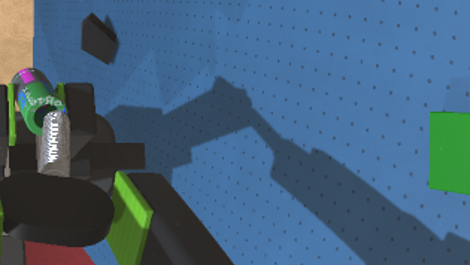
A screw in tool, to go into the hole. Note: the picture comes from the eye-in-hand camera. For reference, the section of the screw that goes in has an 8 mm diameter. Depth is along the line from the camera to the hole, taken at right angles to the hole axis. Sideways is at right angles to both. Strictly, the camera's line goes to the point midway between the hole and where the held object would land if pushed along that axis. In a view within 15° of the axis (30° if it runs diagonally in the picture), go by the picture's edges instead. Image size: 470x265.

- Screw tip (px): (56, 122)
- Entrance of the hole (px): (47, 117)
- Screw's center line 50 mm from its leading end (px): (51, 233)
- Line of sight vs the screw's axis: 28 degrees
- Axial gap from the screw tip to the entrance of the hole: 2.6 mm
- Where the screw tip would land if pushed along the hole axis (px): (54, 118)
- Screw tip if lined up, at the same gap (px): (49, 120)
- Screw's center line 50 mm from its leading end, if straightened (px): (112, 224)

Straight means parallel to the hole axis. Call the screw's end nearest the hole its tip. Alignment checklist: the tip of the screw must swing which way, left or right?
left

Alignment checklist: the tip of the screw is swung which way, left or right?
right

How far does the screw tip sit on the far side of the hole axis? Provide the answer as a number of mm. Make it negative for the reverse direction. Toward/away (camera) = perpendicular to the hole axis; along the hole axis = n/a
1.6
